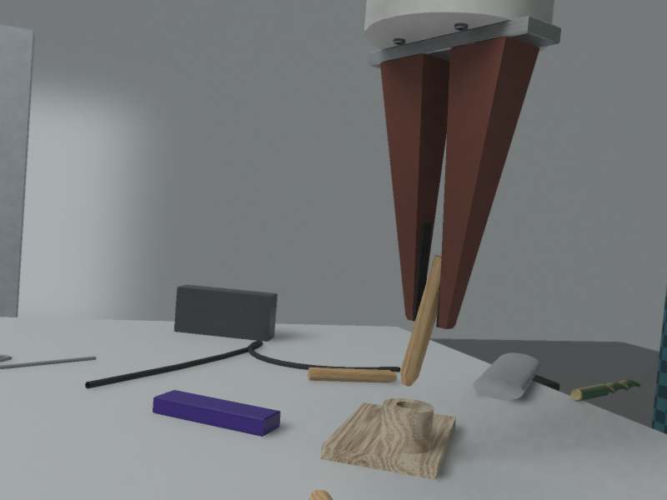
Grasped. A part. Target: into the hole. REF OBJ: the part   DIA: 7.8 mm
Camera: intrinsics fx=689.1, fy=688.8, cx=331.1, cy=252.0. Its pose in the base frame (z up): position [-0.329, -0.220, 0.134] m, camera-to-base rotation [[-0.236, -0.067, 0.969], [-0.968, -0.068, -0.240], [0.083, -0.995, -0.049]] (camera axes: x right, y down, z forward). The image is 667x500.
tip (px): (406, 384)
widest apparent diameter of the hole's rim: 25 px
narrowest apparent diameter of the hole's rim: 6 px
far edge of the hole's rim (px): (408, 402)
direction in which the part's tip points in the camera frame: [-0.25, 0.95, 0.18]
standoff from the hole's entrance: 10 mm
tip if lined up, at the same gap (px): (410, 382)
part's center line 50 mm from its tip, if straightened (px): (417, 264)
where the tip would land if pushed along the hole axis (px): (404, 406)
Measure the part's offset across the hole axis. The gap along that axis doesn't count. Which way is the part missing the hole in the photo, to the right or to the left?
It's missing it to the left.
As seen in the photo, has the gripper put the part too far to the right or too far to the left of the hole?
It has put it too far to the left.
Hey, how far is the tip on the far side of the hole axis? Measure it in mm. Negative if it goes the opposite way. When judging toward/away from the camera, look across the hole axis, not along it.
-4
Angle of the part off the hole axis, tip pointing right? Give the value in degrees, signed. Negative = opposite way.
-11
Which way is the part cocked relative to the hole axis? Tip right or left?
left
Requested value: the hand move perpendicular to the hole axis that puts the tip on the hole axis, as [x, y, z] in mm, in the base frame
[2.9, -2.8, 0.0]
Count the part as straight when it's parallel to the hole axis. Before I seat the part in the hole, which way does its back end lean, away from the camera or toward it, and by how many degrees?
Toward the camera, by 6 degrees.
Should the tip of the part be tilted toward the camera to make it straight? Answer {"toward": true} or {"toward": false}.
{"toward": true}
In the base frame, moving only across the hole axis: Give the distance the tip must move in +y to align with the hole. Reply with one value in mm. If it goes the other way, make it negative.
-3
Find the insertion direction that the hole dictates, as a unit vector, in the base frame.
[0.00, 0.00, -1.00]
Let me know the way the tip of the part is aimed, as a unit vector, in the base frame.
[0.17, 0.14, -0.98]
